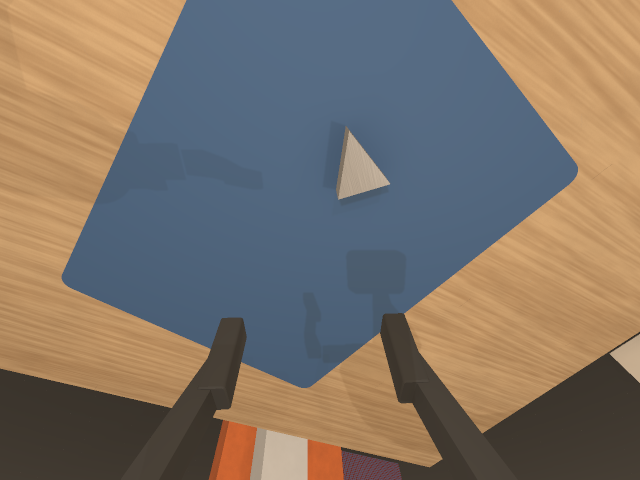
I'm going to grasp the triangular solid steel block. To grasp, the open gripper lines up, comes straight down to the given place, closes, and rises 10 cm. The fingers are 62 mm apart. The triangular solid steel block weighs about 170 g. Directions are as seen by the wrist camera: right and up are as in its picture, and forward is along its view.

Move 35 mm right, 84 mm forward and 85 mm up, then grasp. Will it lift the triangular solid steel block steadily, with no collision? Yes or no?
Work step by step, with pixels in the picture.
Open fingertips: [321, 179] and [403, 178]
Their height above the table: 27 mm
Way in: clear.
Between the pads: nothing. They close 6 mm short of it.
Answer: No
